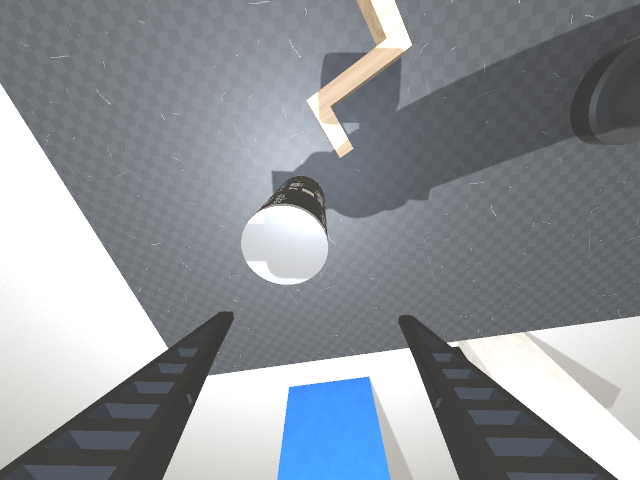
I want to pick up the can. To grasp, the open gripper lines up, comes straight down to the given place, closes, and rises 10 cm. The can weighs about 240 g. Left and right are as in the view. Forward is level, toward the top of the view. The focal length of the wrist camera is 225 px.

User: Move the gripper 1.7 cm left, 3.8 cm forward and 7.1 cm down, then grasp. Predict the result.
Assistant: A finger catches its edge, and pushes it aside.

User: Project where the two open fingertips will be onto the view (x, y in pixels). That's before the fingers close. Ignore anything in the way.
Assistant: (237, 193) and (345, 196)

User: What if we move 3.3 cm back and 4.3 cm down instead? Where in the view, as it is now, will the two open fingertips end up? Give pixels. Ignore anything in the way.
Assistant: (264, 309) and (371, 311)

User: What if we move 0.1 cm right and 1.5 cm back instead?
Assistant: (241, 341) and (396, 344)

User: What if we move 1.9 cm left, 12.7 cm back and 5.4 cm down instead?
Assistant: (256, 386) and (337, 387)

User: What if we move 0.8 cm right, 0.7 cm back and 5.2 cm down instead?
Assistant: (275, 267) and (384, 270)

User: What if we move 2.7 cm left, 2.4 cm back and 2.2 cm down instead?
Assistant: (206, 320) and (333, 323)

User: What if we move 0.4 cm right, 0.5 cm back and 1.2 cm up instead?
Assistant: (234, 346) and (416, 350)

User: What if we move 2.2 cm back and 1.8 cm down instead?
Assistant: (251, 323) and (382, 326)
